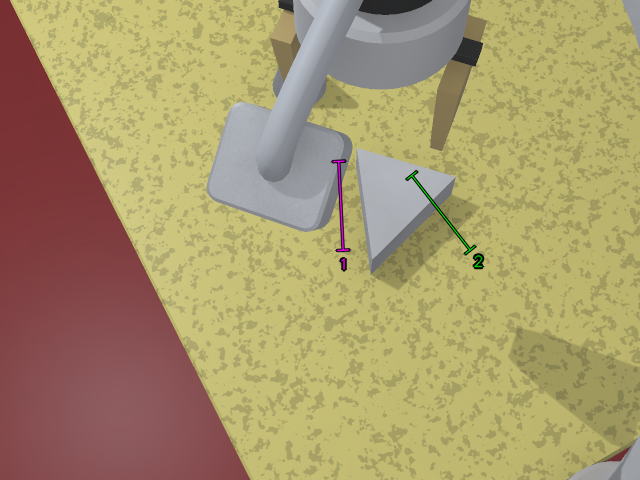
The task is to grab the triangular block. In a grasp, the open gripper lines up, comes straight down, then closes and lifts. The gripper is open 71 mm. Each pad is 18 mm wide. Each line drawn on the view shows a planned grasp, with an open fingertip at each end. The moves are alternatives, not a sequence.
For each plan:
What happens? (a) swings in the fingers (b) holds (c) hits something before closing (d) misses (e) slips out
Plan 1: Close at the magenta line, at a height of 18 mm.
d
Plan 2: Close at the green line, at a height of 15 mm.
c
